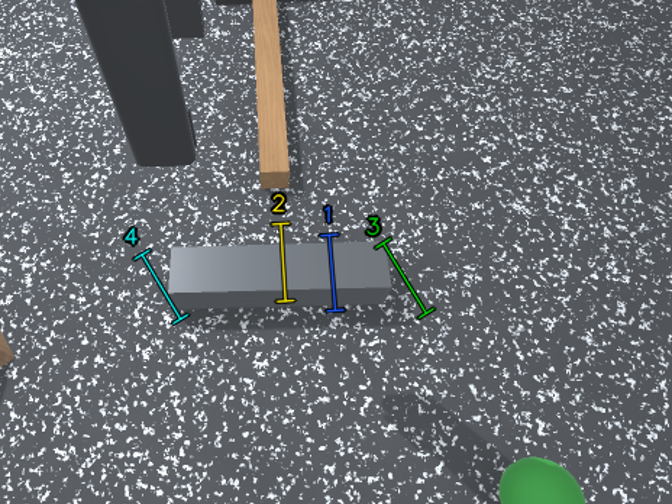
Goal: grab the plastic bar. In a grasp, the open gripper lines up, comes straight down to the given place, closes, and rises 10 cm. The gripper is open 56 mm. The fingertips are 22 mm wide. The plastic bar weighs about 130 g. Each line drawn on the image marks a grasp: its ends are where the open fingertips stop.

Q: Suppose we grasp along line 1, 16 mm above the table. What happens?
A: It's held firmly, and lifts cleanly.
